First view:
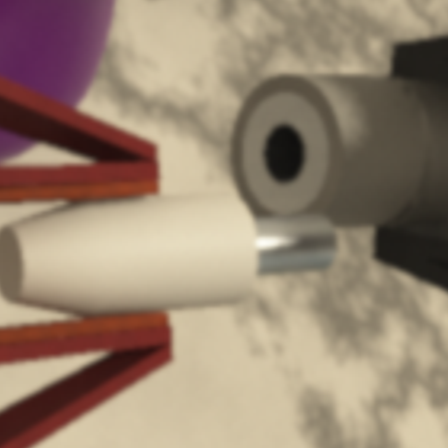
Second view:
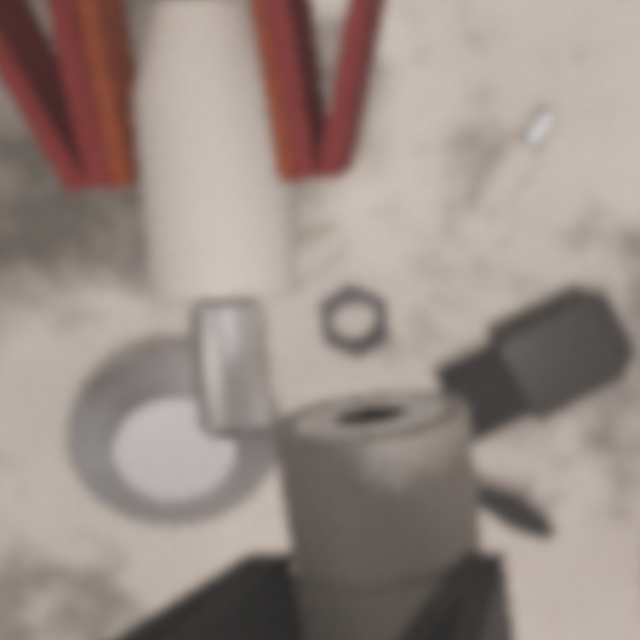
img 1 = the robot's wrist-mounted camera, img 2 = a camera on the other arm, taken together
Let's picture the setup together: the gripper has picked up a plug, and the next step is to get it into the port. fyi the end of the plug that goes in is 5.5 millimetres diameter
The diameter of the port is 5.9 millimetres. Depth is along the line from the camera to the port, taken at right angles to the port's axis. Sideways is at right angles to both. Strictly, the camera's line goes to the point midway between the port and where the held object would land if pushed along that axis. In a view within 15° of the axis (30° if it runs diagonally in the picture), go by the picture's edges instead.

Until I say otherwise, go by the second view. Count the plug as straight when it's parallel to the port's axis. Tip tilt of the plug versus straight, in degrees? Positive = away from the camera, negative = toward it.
-12°
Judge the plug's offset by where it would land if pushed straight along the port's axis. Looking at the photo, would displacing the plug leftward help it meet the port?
No
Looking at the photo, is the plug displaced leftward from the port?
Yes
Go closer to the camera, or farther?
Farther.
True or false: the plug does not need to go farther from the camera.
False
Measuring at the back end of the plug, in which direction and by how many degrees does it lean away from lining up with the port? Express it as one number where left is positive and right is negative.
-4°
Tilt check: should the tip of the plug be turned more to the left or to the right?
right
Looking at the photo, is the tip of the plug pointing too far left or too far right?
It's pointing too far left.
